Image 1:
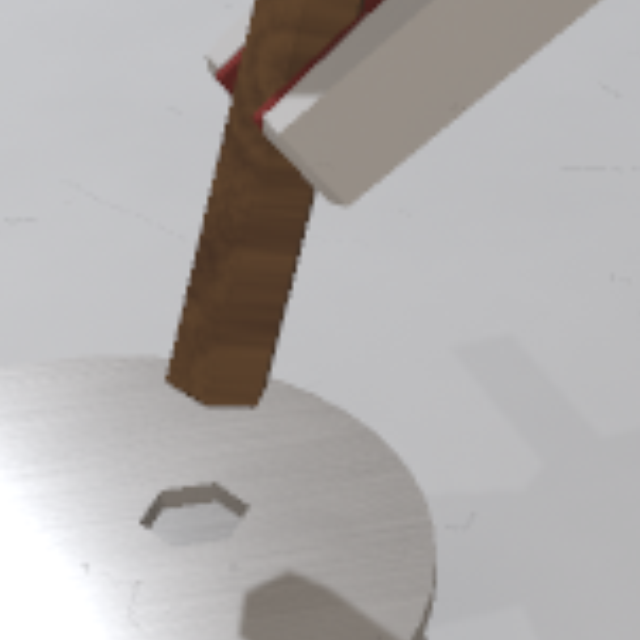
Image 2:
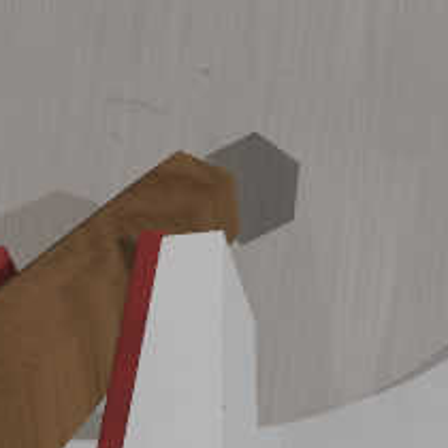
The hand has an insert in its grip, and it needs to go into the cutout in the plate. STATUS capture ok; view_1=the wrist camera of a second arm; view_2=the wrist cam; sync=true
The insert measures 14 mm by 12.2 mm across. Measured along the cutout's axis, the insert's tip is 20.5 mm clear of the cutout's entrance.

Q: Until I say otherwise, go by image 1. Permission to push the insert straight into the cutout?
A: Not yet. Swing the insert's tail end 16° left and 7° towards the camera, pivoting on its tip. Roll it 9° clockwise, as seen from its tail end. Move the insert 4 mm left and 1 mm away from the camera. Then push it straight in.
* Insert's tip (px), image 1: [215, 387]
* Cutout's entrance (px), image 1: [194, 514]
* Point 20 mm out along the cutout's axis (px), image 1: [185, 389]
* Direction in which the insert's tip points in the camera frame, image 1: [-0.26, 0.91, 0.33]
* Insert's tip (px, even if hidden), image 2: [187, 207]
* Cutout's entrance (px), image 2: [248, 188]
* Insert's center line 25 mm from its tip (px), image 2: [125, 266]
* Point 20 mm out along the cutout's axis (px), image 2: [203, 175]
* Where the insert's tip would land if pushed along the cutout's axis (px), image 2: [235, 216]
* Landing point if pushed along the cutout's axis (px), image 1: [224, 516]
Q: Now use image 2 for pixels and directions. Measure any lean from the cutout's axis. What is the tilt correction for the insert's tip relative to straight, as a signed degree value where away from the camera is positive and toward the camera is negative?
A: -8°
